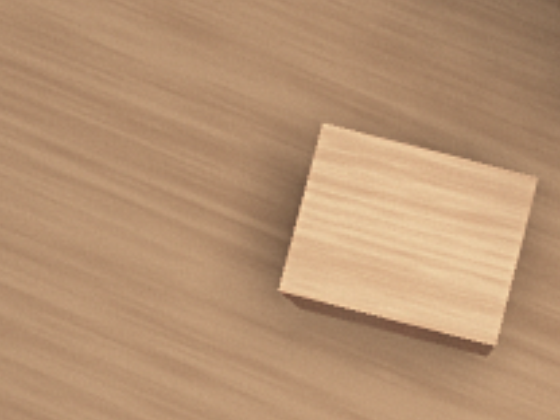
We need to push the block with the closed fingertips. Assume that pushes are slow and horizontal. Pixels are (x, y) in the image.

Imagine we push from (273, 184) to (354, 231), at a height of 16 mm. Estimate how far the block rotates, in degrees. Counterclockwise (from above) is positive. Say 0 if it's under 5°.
0
